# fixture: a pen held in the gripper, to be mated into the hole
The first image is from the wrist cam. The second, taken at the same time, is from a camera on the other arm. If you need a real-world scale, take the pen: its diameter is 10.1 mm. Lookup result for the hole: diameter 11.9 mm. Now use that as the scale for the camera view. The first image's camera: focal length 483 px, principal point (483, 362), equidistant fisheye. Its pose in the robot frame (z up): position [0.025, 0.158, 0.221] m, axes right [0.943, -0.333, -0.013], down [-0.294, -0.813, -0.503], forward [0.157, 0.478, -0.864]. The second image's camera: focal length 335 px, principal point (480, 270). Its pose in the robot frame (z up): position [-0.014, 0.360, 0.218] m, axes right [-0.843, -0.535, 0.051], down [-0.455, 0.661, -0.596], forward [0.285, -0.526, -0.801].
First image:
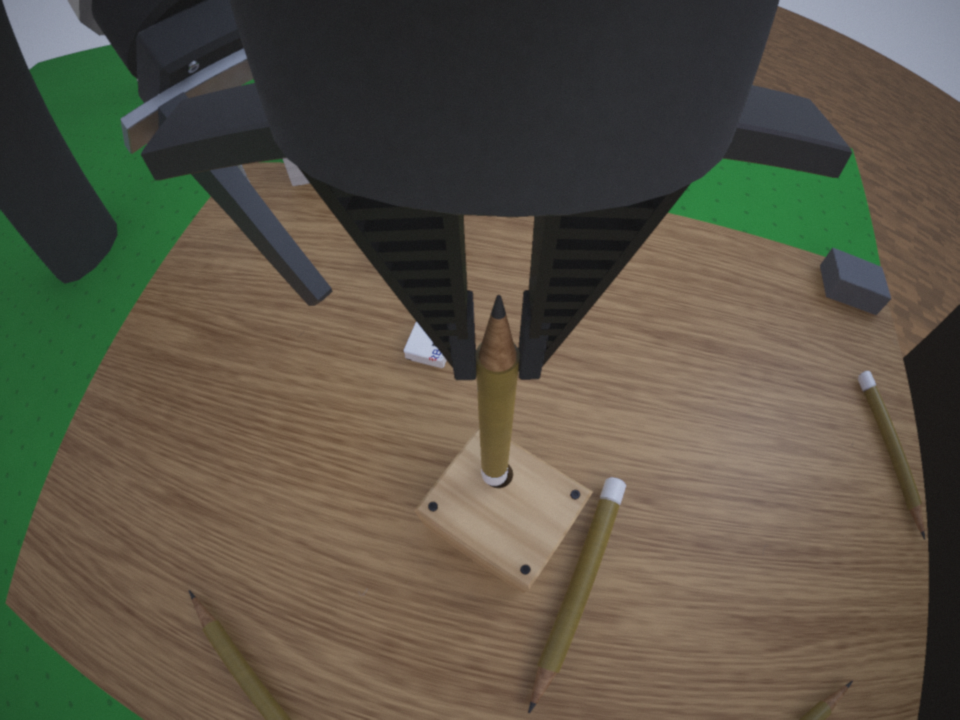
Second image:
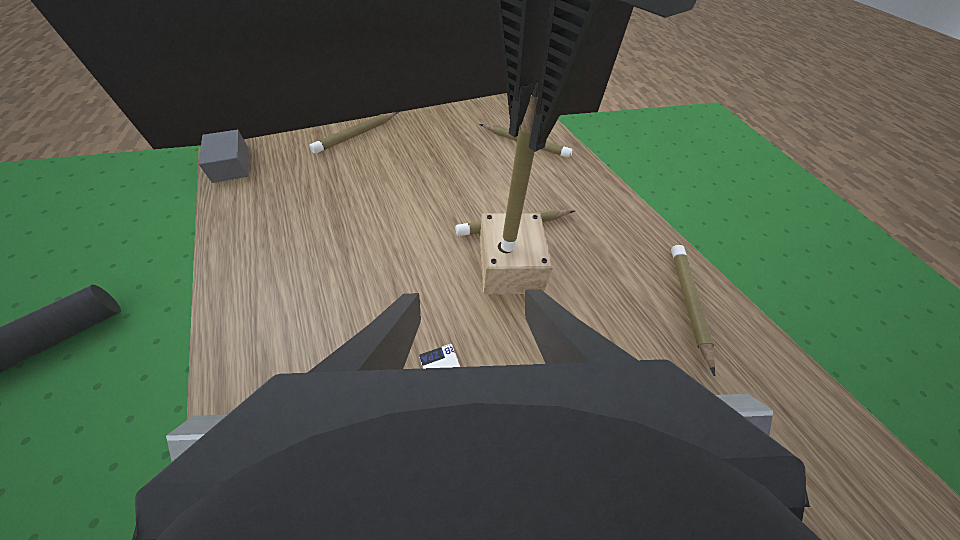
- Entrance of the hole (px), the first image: (498, 474)
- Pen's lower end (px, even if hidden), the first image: (494, 474)
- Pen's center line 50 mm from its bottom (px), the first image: (495, 426)
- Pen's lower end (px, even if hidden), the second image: (507, 247)
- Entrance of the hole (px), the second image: (505, 247)
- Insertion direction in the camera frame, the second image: [-0.05, 0.60, 0.80]
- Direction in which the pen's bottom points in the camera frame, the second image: [-0.05, 0.60, 0.80]
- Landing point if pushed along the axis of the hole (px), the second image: (507, 248)
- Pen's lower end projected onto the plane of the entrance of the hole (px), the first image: (494, 475)

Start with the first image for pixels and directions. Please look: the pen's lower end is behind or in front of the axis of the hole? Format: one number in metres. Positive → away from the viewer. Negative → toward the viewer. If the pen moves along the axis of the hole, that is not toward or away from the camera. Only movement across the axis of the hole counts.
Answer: -0.0004
